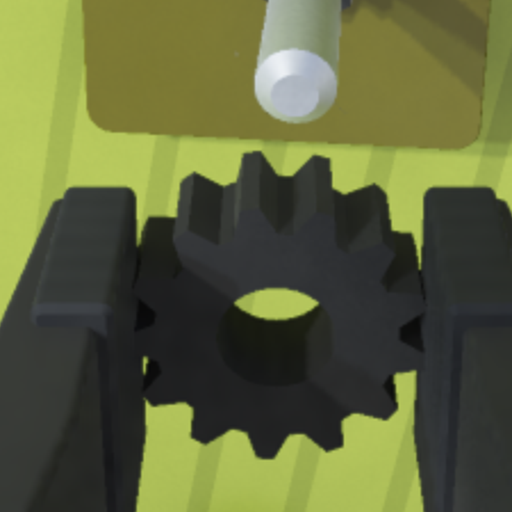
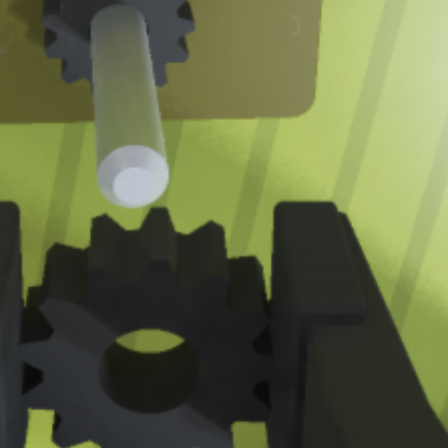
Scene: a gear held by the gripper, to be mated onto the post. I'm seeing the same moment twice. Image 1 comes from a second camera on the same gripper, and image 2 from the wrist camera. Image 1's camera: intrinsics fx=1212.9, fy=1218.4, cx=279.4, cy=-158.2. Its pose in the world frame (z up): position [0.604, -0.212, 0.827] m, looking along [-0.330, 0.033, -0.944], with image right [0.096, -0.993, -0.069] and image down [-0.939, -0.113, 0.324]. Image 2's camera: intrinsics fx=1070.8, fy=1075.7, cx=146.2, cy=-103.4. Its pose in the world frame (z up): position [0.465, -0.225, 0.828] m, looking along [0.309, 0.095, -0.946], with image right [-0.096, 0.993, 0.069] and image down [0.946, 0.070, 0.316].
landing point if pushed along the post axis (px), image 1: (293, 114)
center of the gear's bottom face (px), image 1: (276, 273)
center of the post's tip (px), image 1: (294, 95)
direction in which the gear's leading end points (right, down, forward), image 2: [0.00, -0.32, 0.95]
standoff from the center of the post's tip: 25.1 mm

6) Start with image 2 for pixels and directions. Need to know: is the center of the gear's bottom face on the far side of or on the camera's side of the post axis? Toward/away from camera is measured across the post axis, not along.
camera's side

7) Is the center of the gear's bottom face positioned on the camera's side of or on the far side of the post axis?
camera's side

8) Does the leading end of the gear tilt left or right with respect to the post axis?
right

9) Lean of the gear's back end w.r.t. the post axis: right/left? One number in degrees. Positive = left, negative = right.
4
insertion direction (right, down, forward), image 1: [0.07, -0.32, 0.94]
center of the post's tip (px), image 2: (133, 185)
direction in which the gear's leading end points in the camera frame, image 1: [0.00, -0.32, 0.95]
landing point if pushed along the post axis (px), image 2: (134, 169)
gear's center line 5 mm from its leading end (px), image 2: (149, 350)
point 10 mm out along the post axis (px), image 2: (139, 236)
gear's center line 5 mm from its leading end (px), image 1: (276, 314)
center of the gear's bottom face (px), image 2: (149, 313)
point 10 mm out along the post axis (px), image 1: (288, 150)
